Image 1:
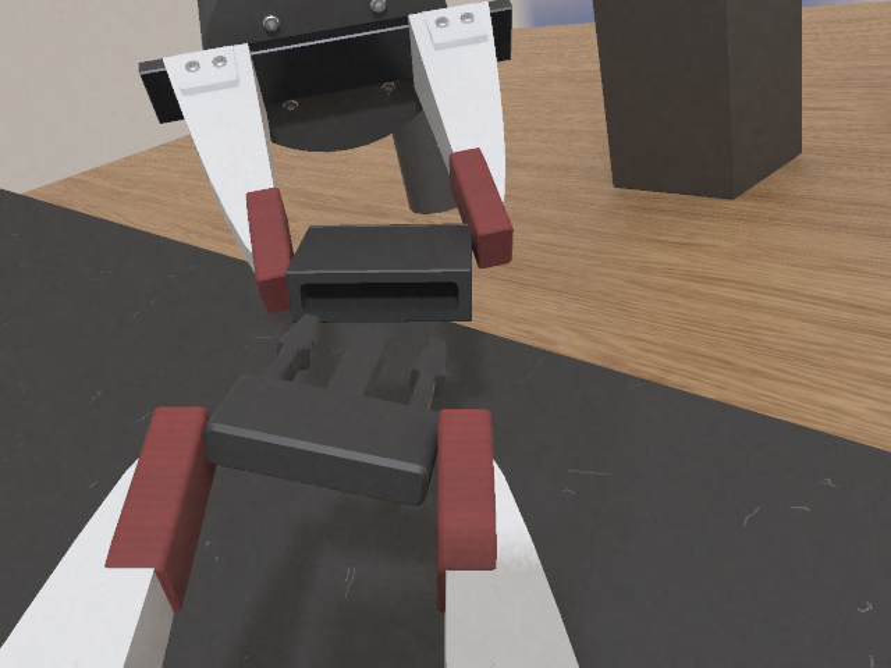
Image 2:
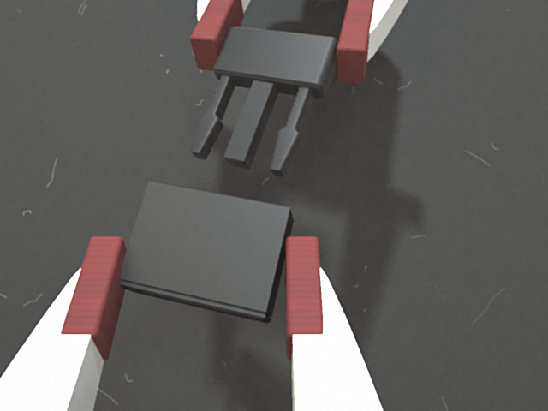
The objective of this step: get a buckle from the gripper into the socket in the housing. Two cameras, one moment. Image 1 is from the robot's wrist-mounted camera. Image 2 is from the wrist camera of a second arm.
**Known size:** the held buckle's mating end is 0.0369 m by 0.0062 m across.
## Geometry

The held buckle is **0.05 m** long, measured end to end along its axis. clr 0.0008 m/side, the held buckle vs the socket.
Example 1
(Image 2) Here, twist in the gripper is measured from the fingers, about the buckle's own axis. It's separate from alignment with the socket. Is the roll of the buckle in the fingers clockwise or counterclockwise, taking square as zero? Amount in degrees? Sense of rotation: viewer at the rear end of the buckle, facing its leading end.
clockwise, 8 degrees
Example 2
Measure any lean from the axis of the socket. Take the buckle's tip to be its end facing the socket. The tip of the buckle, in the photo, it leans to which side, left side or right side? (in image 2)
left
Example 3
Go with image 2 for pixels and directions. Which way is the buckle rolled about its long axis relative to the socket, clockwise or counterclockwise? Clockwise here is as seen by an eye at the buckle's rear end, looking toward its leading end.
clockwise
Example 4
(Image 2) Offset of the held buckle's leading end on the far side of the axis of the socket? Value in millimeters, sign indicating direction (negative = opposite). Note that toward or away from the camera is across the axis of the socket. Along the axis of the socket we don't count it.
4.0
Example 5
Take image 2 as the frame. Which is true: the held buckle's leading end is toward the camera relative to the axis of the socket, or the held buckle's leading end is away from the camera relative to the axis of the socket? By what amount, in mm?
away, 4.0 mm
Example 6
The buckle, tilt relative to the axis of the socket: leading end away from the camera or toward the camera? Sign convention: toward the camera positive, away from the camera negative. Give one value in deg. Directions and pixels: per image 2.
-2
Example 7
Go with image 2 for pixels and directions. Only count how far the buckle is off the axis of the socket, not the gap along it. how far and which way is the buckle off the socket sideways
1.2 mm right
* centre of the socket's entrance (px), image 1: x=379, y=297
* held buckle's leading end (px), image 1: x=373, y=339
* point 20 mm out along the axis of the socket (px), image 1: x=369, y=335
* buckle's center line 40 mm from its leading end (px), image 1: x=327, y=437
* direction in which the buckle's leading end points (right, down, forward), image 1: [0.14, -0.45, 0.88]
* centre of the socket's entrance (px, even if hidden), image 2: x=222, y=199
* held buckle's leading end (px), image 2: x=236, y=164
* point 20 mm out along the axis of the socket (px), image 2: x=238, y=142
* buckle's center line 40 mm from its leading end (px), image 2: x=275, y=61
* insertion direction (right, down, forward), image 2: [-0.23, 0.94, -0.27]
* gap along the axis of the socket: 14.0 mm
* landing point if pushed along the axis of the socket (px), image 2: x=225, y=204
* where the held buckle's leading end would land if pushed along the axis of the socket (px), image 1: x=380, y=312
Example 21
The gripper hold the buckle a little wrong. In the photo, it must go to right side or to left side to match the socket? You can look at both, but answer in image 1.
Left side
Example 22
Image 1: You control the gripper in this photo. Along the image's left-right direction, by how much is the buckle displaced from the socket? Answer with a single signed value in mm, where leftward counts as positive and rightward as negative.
-1.1 mm
